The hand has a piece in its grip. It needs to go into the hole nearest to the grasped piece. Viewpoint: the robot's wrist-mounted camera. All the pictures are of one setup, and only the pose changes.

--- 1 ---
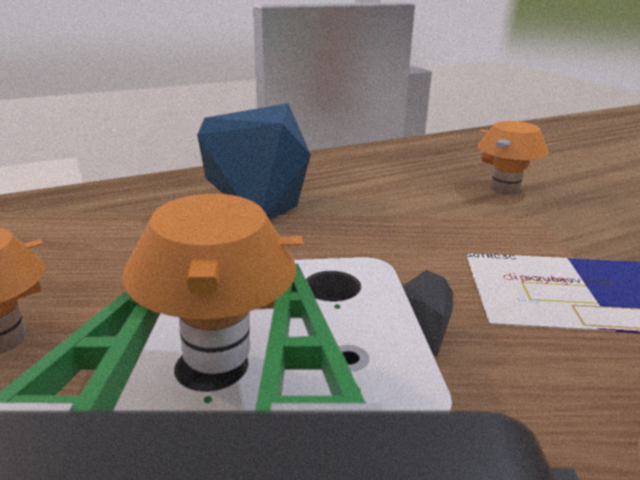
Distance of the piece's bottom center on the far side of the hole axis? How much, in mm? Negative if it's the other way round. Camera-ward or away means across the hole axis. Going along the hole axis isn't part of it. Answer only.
-1
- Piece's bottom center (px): [216, 351]
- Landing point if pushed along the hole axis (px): [218, 367]
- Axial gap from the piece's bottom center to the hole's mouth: 5 mm

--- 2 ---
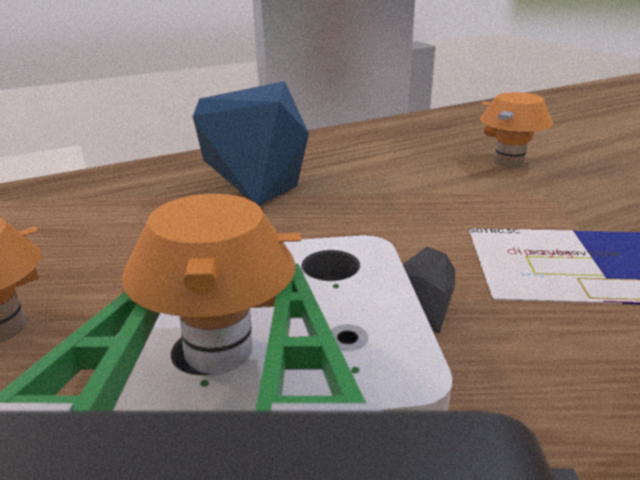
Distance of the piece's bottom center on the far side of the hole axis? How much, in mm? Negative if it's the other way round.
-2
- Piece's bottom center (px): [219, 351]
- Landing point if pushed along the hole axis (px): [219, 353]
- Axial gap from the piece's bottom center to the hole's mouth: 0 mm

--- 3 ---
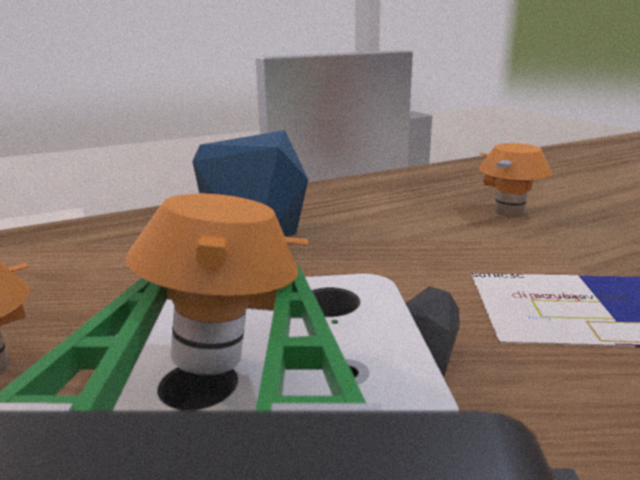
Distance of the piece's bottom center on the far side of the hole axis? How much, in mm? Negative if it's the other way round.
4
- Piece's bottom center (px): [206, 357]
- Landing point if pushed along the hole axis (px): [207, 371]
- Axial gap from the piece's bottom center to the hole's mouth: 4 mm

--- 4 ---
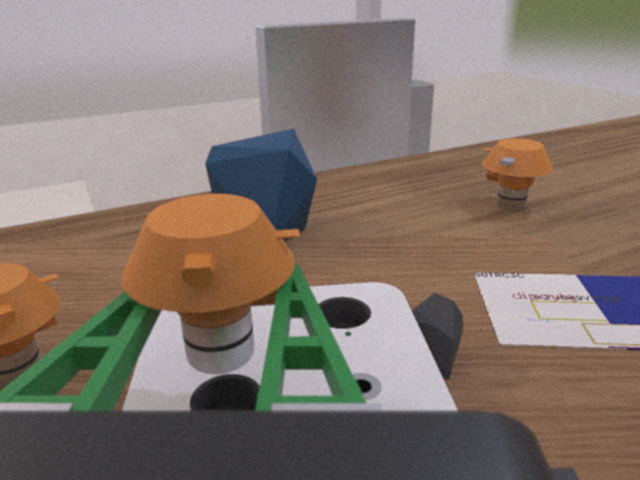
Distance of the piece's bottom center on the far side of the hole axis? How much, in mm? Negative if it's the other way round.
0
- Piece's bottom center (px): [220, 353]
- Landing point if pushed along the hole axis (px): [226, 397]
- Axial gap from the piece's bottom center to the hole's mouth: 15 mm

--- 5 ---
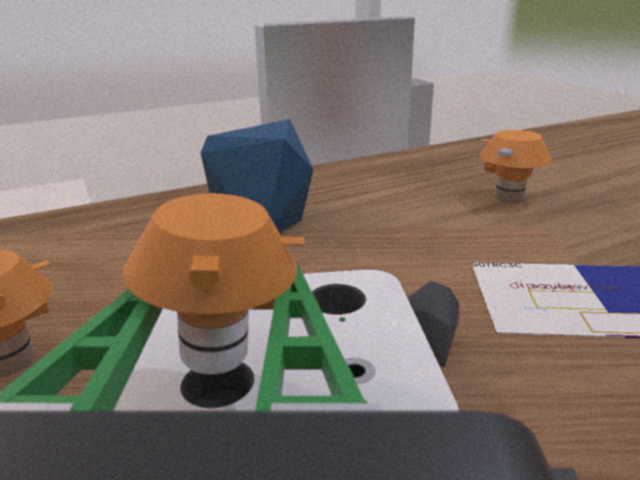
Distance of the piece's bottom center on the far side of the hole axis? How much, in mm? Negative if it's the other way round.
0
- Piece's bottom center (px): [214, 352]
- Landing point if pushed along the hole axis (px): [217, 381]
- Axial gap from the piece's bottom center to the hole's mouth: 9 mm

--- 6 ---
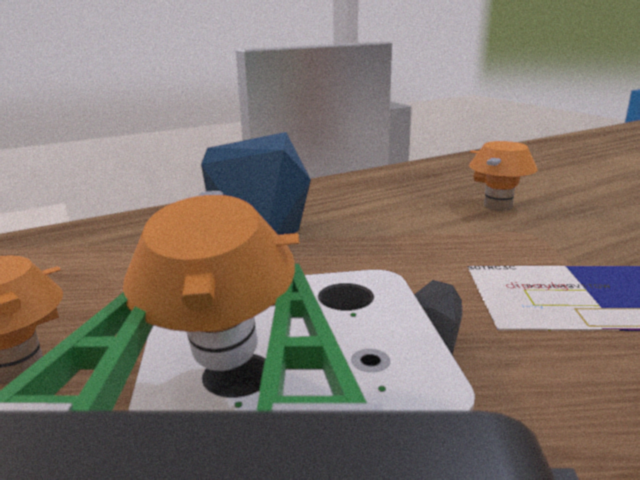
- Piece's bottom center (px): [225, 346]
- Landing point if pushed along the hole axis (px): [228, 375]
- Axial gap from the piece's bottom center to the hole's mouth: 9 mm
